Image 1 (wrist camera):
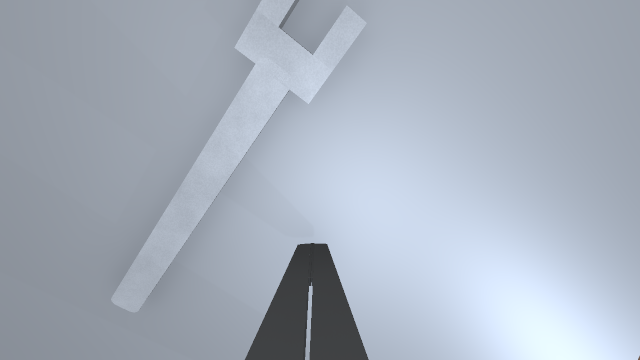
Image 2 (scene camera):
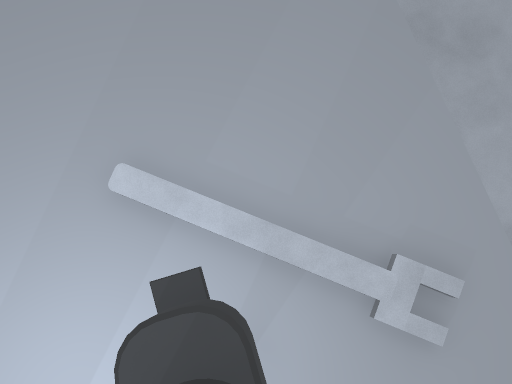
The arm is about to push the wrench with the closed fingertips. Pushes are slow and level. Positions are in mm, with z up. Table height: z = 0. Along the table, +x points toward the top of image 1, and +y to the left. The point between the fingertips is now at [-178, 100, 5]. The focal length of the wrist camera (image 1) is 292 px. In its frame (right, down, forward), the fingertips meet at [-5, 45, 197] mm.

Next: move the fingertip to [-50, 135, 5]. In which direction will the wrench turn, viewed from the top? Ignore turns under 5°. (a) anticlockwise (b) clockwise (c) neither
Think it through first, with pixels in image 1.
The push goes from [312, 246] to [241, 34].
In image 1, it goes mostly up.
The center of mass is at [215, 167].
The push's line passes right of the center of mass.
Pushing up, right of the center of mass, turns it counterclockwise.
Answer: a
